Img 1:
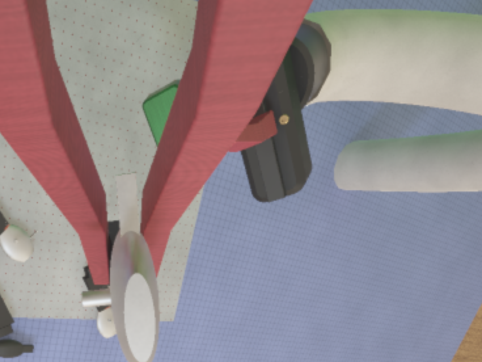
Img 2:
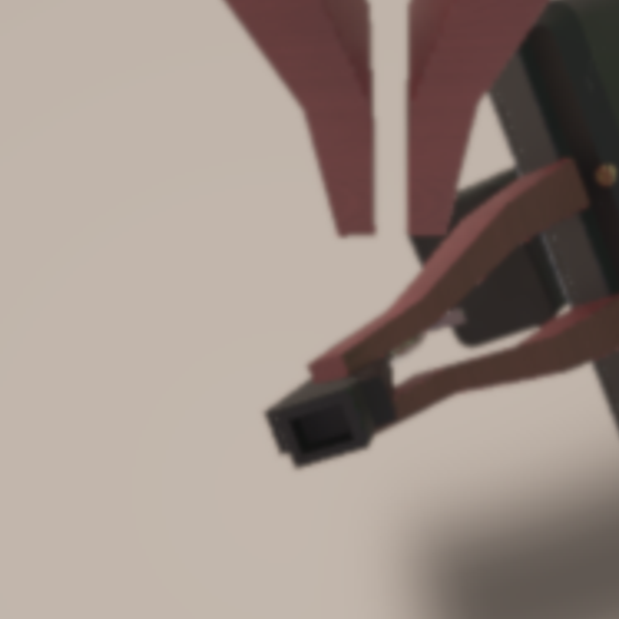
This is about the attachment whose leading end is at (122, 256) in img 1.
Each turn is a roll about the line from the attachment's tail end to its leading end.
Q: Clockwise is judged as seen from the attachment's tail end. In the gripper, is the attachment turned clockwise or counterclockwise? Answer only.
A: counterclockwise

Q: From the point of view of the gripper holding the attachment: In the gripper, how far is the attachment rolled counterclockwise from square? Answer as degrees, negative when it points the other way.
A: 4
